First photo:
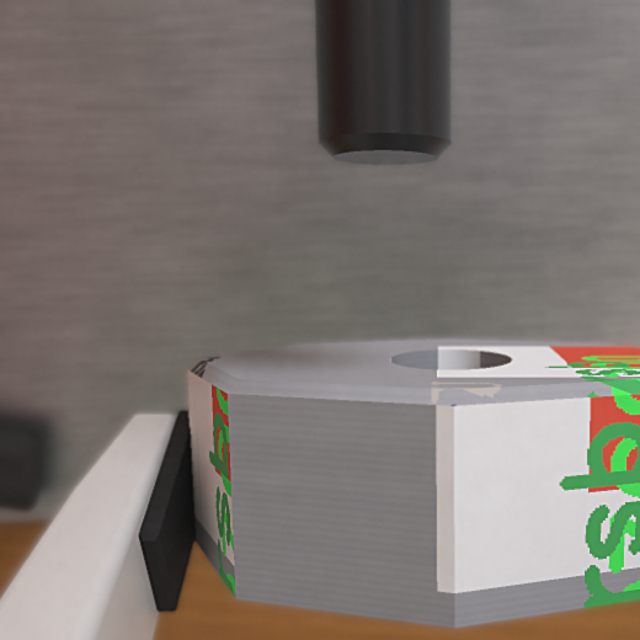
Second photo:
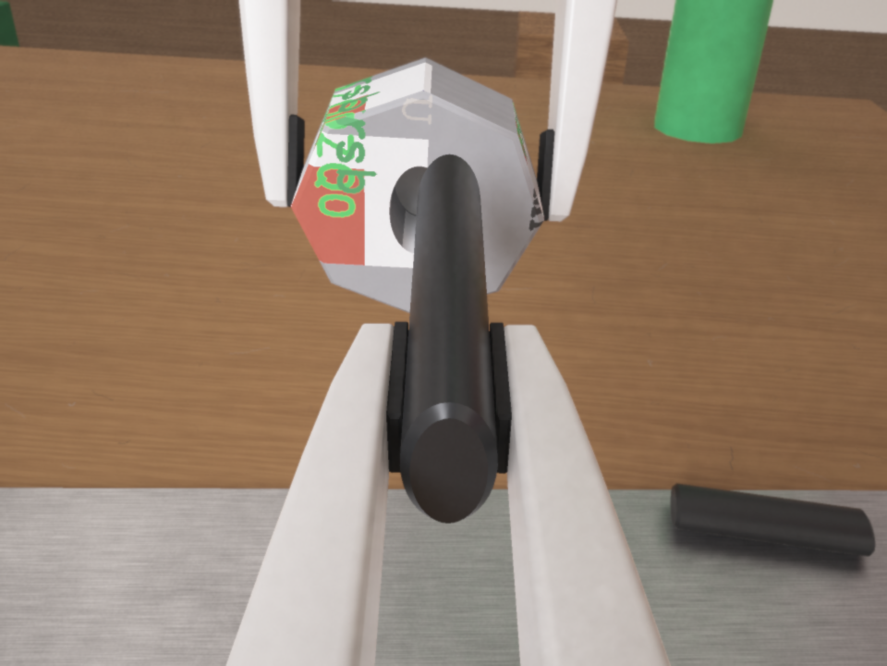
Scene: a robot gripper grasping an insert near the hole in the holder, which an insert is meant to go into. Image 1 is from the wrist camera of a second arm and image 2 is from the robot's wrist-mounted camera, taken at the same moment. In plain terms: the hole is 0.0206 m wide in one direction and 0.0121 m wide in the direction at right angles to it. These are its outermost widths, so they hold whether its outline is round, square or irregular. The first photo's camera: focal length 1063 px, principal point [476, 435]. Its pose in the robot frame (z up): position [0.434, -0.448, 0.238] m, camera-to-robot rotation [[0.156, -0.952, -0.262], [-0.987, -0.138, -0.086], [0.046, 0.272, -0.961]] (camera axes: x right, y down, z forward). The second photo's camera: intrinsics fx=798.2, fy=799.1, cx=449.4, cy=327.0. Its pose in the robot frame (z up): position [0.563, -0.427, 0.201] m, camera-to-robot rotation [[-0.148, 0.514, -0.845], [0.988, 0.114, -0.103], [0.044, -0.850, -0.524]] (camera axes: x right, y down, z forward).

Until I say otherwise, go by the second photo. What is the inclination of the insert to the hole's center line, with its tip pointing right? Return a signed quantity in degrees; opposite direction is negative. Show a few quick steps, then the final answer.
Tip at [449, 202]
50 mm back along its center line: [448, 388]
If it were straight, that would be at [448, 392]
The difference has a component of 0.3 px right
At about 7.78 px/mm, that's 0.3 / 7.78 = 0.0 mm
Its tail end leans asin(0.0 / 50) = 0° that way
=> 0

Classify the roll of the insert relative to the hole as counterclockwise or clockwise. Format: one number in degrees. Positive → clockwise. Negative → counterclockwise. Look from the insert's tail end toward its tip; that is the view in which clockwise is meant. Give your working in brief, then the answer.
Across its tip, its midline runs from [424, 202] to [473, 202]
Matched to the hole, that would run from [424, 201] to [473, 204]
So it's rolled about 3° counterclockwise
=> -3

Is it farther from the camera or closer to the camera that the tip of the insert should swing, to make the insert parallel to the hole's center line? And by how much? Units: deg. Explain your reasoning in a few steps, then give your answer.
If it were straight, the insert would be seen about 29° from end-on
It's seen about 28° from end-on
Its tail end leans 29 - 28 = 1° closer to the camera, so its tip points farther from the camera
=> Closer, 1°

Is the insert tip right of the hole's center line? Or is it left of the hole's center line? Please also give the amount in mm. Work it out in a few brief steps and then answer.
Tip at [449, 202], hole at [418, 211]
Gap along the axis ≈ 18.2 mm
Pushed straight in, it lands at [449, 157]
Its miss has a component of 28.7 px right
Scale that way ≈ 4.98 px/mm
Offset = 28.7 / 4.98 = 5.8 mm
=> Right, 5.8 mm

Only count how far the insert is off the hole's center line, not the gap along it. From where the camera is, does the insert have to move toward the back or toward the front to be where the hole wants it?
back
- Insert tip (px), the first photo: [385, 158]
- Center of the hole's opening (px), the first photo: [451, 358]
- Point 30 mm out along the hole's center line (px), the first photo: [450, 41]
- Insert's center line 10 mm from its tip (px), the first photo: [383, 34]
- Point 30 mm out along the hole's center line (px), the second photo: [413, 296]
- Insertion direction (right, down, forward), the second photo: [0.00, -0.61, 0.79]
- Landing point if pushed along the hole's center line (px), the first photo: [388, 373]

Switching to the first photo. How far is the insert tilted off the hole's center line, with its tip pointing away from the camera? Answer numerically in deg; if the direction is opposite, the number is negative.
1
